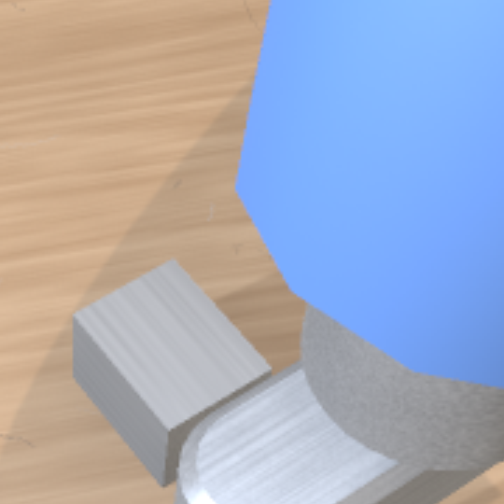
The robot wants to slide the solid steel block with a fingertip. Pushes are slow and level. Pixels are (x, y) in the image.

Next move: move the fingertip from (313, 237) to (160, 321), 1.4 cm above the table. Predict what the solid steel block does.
It slides, and turns counterclockwise by about 35° (seen from above).

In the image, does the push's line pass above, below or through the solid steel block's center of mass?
Above it

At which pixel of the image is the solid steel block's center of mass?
(167, 372)

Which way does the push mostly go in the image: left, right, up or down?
left
